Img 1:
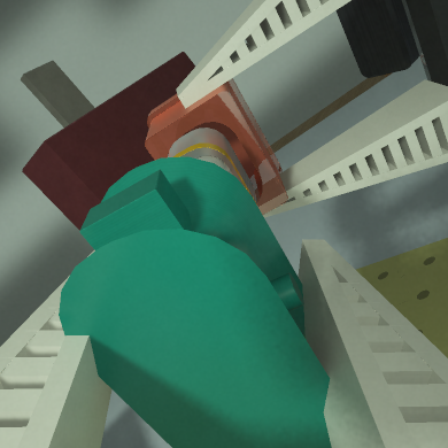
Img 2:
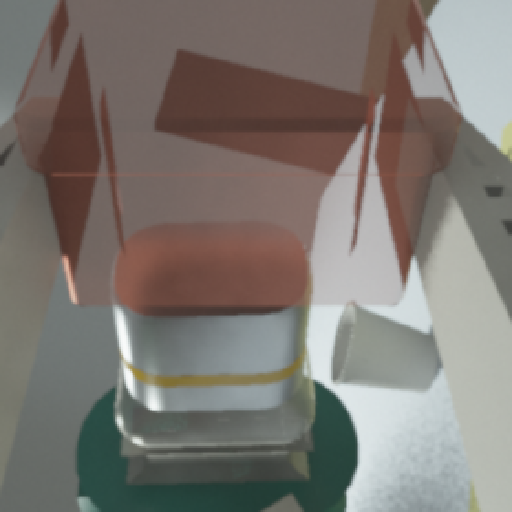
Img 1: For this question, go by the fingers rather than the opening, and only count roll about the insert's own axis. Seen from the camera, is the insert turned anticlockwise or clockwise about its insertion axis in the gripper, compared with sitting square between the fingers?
Anticlockwise
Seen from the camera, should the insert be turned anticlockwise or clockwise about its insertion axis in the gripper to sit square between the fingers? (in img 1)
Clockwise
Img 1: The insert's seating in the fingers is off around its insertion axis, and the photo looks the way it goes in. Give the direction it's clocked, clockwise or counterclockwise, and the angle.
counterclockwise, 29°
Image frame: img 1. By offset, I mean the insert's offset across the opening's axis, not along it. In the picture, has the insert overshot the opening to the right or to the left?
It has overshot to the left.
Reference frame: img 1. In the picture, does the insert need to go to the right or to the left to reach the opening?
It needs to go to the right.
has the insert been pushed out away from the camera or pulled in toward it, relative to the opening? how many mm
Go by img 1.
pulled in toward the camera, 3.3 mm
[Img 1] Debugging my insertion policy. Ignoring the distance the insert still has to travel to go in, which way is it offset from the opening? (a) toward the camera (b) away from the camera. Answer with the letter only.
a
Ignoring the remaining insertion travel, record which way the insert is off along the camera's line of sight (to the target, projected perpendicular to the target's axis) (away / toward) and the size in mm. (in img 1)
Toward, 3.3 mm
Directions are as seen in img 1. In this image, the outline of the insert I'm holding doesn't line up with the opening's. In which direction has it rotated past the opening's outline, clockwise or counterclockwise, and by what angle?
Clockwise, 2°.
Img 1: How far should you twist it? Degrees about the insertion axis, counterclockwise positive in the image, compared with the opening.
+2
